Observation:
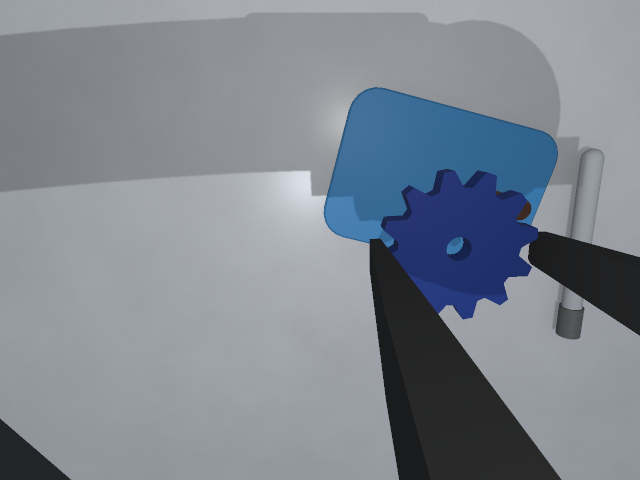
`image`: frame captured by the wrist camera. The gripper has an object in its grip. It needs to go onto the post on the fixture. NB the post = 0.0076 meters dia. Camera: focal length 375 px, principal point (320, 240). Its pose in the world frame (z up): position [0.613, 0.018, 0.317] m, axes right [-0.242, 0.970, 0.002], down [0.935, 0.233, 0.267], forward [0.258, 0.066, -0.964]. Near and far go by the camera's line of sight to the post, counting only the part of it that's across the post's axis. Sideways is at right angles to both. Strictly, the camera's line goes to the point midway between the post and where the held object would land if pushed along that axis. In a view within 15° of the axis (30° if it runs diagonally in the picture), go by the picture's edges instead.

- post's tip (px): (520, 209)
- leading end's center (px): (451, 243)
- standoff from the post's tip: 5.9 mm
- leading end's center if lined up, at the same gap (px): (529, 213)
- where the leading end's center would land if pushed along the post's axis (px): (445, 238)
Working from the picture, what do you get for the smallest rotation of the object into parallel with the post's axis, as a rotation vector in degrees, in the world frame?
[0, 0, 0]
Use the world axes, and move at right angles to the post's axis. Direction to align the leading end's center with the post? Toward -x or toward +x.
-x
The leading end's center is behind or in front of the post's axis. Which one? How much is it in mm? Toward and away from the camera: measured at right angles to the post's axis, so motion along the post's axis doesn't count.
in front, 17.1 mm
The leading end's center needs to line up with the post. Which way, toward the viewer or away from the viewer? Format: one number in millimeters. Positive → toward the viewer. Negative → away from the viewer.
-17.1
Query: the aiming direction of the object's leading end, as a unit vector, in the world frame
[0.00, 0.00, -1.00]
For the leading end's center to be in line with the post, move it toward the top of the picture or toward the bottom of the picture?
up
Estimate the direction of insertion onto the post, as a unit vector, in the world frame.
[0.00, 0.00, -1.00]
